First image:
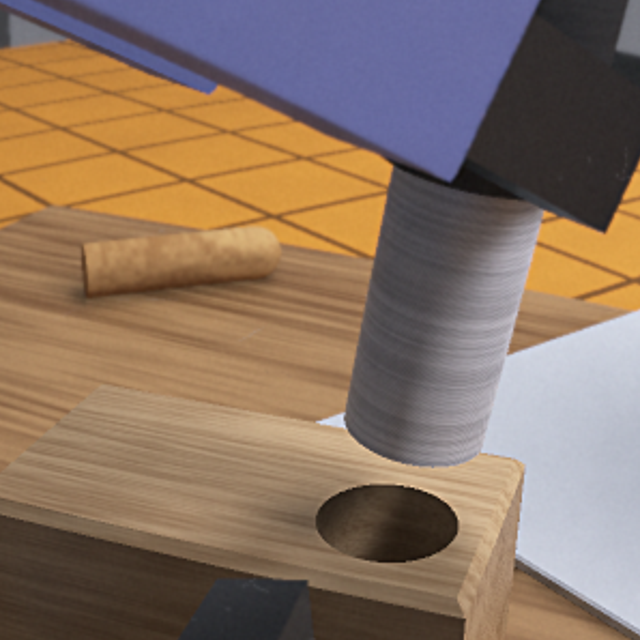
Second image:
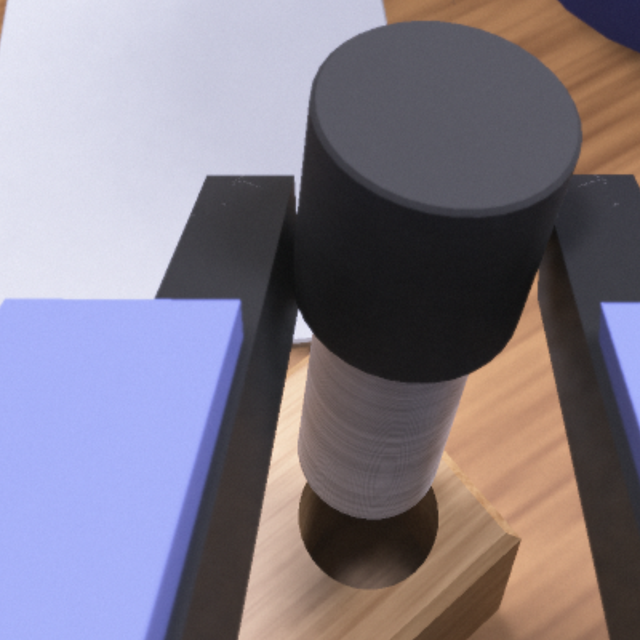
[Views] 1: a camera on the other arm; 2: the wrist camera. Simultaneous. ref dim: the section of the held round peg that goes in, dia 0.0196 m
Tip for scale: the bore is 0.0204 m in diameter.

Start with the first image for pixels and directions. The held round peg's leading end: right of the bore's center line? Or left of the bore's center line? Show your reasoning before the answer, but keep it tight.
Leading end at (414, 427), bore at (387, 521)
Gap along the axis ≈ 14.1 mm
Pushed straight in, it lands at (409, 513)
Its miss has a component of 21.7 px right
Scale that way ≈ 6.99 px/mm
Offset = 21.7 / 6.99 = 3.1 mm
So: right

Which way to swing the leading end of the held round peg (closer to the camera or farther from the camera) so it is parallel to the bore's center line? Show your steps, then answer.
If it were straight, the held round peg would be seen about 62° from end-on
It's seen about 60° from end-on
Its top leans 62 - 60 = 2° closer to the camera, so its leading end points farther from the camera
So: closer

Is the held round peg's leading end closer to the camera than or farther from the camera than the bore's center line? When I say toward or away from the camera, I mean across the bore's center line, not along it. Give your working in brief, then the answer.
The first image: leading end at (414, 427), bore at (387, 521)
The second image: leading end at (368, 447), bore at (368, 513)
Let g be the gap along the axis, d the offset away from the first image's camera, and s the offset to the right in the first image
s ≈ 3.1 mm
In the first image it looks 13.1 mm out along the axis: 0.84 g + 0.55 d - 0.01 s = 13.1
In the second image it looks -0.1 mm across the axis (right is positive): -0.81 d + 0.58 s = -0.1
Solving: g = 14.1 mm, d = 2.3 mm
So: farther
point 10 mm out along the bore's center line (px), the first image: (389, 460)
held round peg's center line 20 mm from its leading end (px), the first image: (443, 297)
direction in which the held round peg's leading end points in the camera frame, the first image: [-0.22, 0.84, 0.50]
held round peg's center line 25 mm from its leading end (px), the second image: (391, 347)
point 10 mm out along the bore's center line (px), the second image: (368, 487)
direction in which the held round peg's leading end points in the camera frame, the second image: [-0.09, 0.75, 0.66]
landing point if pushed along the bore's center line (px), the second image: (368, 486)

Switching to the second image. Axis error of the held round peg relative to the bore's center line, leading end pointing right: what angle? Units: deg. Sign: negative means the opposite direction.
-6

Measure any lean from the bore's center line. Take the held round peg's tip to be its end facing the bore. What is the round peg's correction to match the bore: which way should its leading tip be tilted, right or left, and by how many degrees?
Right, 6 degrees

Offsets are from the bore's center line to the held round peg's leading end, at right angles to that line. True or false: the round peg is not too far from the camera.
False
